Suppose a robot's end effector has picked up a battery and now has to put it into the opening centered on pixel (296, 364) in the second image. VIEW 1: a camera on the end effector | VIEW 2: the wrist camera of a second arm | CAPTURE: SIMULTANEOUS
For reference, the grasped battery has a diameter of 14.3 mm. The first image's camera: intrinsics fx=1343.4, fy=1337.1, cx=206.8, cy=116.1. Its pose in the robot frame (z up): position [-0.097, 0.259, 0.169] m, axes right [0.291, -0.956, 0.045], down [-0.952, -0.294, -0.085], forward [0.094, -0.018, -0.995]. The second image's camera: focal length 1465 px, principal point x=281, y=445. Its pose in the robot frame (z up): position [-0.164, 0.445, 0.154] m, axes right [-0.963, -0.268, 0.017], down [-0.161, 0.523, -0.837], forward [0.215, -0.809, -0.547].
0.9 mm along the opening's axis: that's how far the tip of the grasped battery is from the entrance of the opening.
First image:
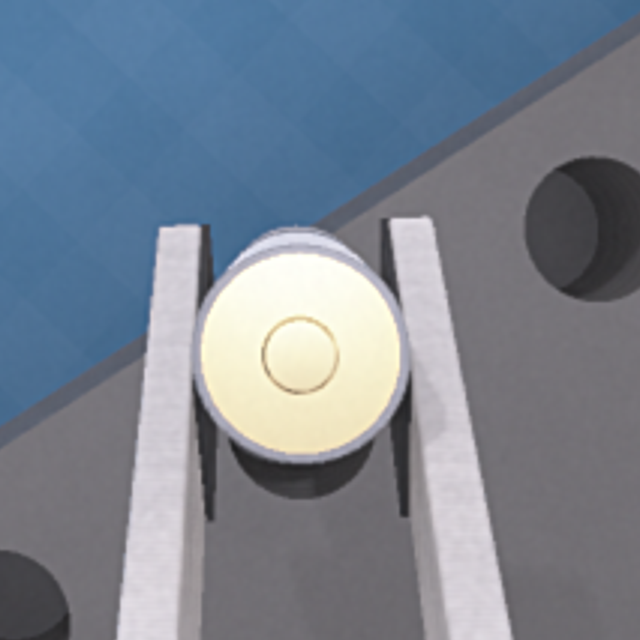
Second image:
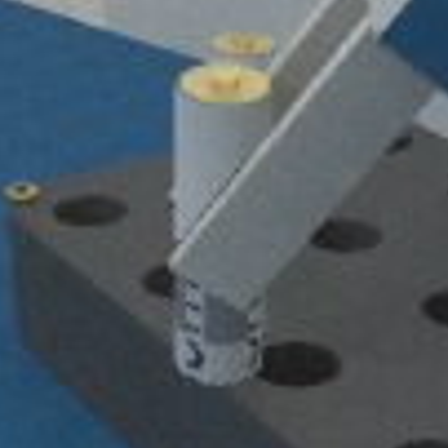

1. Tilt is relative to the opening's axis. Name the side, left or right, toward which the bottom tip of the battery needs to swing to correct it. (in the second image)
right
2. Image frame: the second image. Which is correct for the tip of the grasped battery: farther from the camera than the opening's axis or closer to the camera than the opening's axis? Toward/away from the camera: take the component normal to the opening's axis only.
Closer
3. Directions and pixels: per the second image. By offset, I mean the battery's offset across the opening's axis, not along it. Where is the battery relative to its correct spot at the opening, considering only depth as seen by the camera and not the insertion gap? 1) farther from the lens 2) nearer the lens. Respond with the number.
2
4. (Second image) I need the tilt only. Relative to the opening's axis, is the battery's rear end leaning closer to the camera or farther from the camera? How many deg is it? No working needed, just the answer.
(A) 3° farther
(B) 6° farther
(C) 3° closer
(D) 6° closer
D
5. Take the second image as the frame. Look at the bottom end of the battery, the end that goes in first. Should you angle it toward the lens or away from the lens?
toward
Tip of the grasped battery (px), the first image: x=297, y=296
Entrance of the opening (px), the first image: x=301, y=423
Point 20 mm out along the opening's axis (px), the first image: x=328, y=456
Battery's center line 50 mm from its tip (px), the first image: x=300, y=353
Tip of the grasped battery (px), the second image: x=218, y=360
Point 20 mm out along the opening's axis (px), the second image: x=299, y=256
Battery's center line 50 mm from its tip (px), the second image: x=225, y=83
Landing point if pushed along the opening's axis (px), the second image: x=218, y=365
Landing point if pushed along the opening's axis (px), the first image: x=296, y=295
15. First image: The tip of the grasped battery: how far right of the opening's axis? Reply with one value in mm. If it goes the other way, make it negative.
-0.4
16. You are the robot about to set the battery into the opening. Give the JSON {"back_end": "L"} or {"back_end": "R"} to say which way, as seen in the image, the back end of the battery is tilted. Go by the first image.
{"back_end": "L"}
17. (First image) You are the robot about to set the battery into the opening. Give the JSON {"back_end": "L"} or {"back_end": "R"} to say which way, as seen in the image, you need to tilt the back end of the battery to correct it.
{"back_end": "R"}
